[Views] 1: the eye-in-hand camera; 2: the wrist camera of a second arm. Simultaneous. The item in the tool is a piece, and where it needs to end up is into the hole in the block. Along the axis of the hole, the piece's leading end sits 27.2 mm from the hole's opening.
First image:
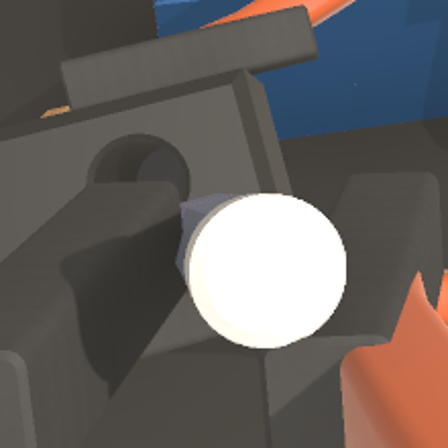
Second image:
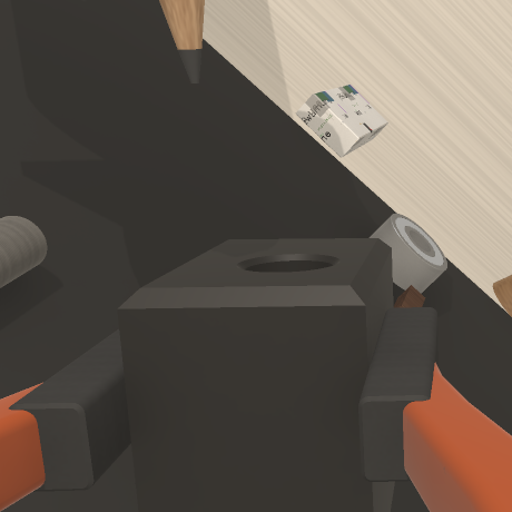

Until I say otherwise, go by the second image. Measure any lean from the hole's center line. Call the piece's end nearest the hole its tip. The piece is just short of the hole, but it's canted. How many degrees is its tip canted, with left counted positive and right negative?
-4°
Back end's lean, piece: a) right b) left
b
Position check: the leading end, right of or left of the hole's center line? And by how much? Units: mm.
11.5 mm left
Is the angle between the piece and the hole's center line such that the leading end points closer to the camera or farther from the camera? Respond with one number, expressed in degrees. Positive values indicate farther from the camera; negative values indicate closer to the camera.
8
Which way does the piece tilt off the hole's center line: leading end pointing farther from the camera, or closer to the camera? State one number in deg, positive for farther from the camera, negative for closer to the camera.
8
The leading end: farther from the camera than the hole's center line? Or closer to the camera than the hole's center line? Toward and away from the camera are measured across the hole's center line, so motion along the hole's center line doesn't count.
Closer
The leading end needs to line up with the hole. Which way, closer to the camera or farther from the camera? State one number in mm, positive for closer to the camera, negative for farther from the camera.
-7.7
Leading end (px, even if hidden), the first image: [199, 228]
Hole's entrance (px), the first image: [138, 183]
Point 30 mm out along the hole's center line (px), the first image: [104, 185]
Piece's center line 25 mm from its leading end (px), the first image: [207, 233]
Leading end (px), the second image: [195, 83]
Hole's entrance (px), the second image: [289, 262]
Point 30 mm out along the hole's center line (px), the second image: [278, 67]
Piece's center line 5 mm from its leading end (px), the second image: [189, 45]
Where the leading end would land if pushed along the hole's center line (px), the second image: [210, 276]
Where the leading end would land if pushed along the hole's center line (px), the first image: [219, 222]
